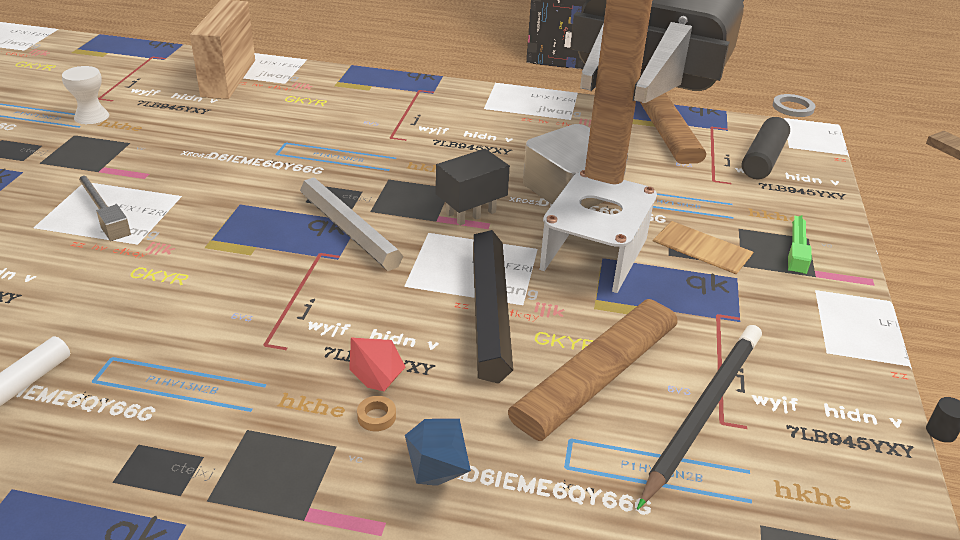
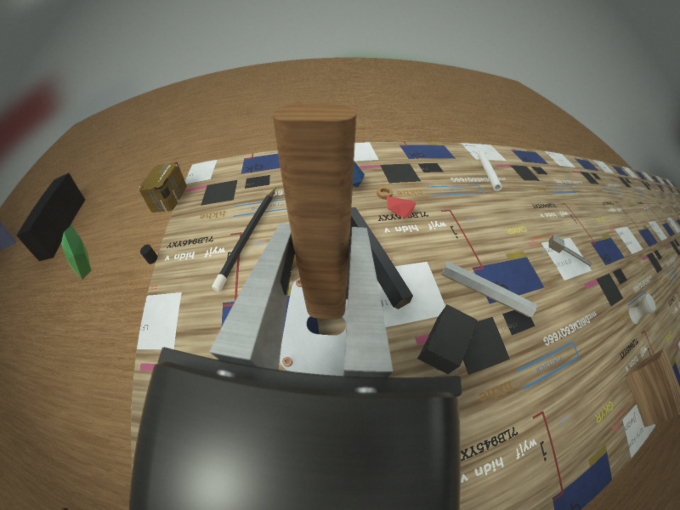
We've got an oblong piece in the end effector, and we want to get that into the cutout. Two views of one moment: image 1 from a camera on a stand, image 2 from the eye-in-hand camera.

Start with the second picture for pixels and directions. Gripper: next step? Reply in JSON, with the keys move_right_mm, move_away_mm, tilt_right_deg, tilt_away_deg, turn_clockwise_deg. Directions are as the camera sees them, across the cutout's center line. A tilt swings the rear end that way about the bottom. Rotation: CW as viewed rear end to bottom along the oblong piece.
{"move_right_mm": -0.6, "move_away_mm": -0.9, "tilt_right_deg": 0, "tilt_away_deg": 0, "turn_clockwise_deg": 0}
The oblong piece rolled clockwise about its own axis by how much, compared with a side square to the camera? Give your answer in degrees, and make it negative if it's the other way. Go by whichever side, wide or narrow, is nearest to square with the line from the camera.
+9
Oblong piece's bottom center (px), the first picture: [603, 176]
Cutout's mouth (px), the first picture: [600, 204]
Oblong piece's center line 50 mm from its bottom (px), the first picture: [615, 93]
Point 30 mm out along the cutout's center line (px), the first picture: [607, 158]
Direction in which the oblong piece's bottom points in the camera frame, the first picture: [-0.04, 0.80, 0.60]
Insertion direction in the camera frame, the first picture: [-0.04, 0.80, 0.60]
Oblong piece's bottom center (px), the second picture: [325, 309]
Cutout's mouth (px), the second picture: [326, 323]
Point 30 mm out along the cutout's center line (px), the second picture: [324, 301]
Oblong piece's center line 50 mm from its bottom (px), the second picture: [321, 255]
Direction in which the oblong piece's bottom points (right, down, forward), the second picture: [-0.02, 0.62, 0.78]
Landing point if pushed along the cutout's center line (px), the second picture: [327, 322]
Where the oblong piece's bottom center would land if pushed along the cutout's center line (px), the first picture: [599, 205]
